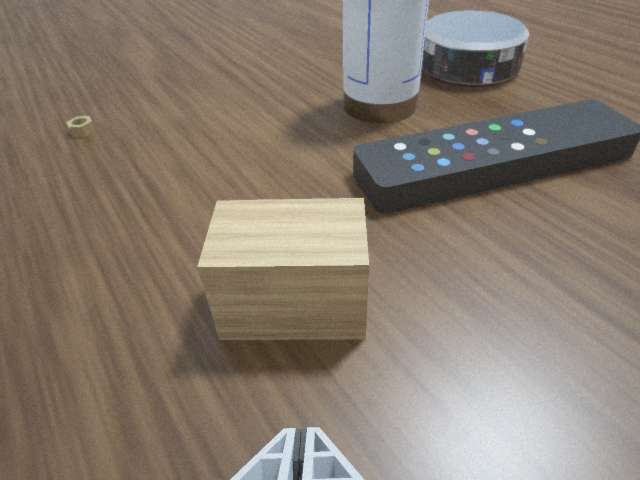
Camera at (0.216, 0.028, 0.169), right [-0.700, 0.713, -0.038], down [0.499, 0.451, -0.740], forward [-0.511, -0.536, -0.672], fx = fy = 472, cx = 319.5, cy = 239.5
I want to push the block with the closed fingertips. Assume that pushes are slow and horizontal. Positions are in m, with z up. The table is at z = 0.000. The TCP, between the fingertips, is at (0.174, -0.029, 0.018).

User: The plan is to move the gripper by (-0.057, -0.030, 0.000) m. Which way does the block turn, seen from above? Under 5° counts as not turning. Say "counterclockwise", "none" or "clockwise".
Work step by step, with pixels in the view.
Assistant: The push goes from (301, 438) to (349, 292).
In the view, it goes mostly up.
The center of mass is at (291, 269). Projected to the push's height, it's at (291, 276).
The push's line passes right of the center of mass.
Pushing up, right of the center of mass, turns it counterclockwise.
Answer: counterclockwise
